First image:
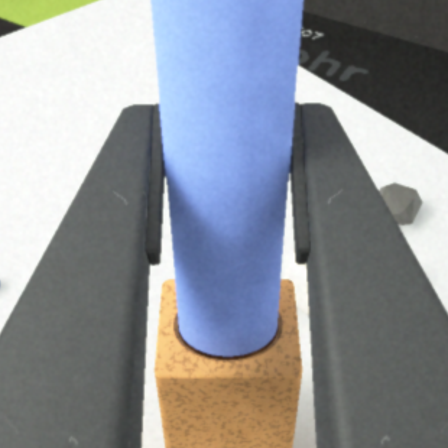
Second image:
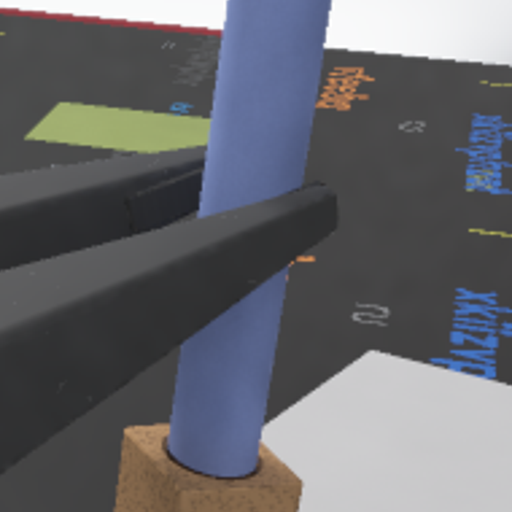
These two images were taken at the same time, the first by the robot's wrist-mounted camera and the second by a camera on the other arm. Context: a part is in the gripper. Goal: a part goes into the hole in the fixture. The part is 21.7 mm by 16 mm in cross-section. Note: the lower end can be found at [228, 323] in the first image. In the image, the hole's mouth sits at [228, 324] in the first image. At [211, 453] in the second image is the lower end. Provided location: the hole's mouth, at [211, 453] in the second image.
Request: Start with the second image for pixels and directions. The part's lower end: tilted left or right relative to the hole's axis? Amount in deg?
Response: 0 degrees
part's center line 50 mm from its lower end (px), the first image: [227, 152]
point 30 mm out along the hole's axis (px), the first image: [227, 232]
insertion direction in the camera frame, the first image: [0.01, 0.76, 0.65]
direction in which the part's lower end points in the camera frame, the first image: [0.01, 0.76, 0.65]
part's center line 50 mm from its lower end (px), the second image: [250, 194]
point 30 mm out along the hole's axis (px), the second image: [233, 304]
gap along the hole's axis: 0.2 mm
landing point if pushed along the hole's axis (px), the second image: [211, 453]
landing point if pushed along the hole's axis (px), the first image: [228, 323]
